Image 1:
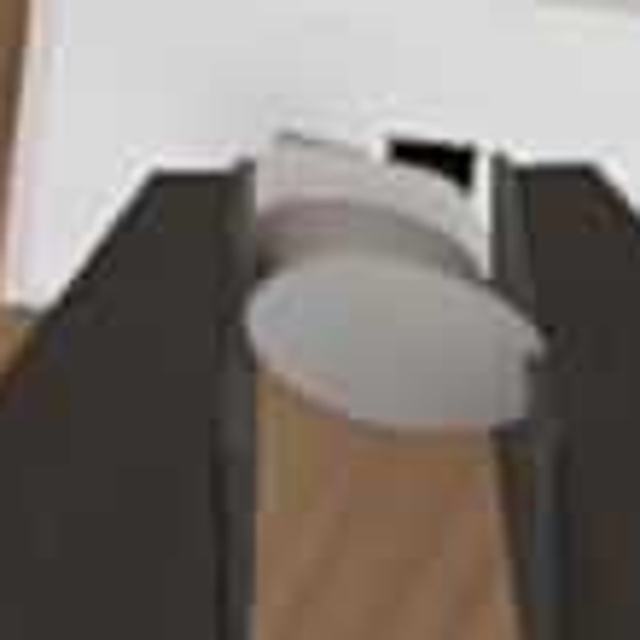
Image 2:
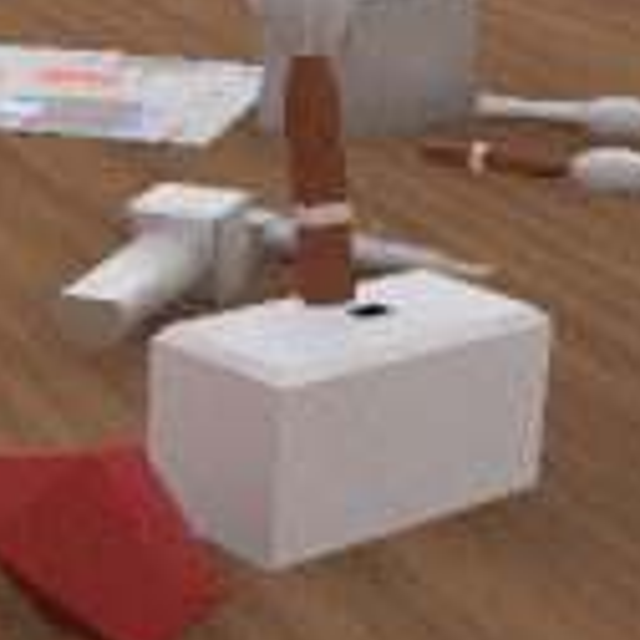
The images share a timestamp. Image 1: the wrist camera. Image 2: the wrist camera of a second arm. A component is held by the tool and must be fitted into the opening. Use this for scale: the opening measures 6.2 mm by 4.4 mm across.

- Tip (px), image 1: [314, 170]
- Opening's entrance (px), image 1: [430, 171]
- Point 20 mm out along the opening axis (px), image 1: [448, 269]
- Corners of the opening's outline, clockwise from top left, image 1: [388, 134], [481, 144], [472, 208], [379, 198]
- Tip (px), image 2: [329, 304]
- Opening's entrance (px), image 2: [370, 311]
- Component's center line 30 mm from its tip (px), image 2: [309, 69]
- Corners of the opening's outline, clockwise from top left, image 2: [341, 310], [374, 303], [398, 311], [365, 319]
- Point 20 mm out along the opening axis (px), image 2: [379, 161]
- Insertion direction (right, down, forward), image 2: [-0.04, 0.94, 0.35]
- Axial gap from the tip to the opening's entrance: 2 mm
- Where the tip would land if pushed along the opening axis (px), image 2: [328, 321]
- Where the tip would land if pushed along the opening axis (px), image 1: [314, 160]
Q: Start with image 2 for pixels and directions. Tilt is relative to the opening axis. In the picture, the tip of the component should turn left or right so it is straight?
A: left
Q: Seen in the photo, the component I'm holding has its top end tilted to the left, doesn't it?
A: Yes
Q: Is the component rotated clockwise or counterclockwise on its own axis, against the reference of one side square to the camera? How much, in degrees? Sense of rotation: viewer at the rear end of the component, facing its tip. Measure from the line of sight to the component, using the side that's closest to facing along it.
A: Can't tell exactly from this view: somewhere between 28 degrees counterclockwise and 80 degrees counterclockwise. I'd look again from closer, or from another side.
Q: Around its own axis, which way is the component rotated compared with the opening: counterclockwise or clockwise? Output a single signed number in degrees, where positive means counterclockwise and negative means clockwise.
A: -8
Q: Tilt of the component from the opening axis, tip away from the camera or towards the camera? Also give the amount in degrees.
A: Towards, 9 degrees
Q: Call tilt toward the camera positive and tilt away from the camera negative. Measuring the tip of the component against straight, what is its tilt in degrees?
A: +9°
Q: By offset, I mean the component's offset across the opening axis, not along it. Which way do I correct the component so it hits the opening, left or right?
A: right
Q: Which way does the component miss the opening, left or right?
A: left
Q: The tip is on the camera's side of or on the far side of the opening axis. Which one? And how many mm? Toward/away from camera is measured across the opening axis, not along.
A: Camera's side, 6 mm
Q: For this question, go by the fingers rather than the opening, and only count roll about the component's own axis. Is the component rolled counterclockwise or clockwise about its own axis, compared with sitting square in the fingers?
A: Clockwise
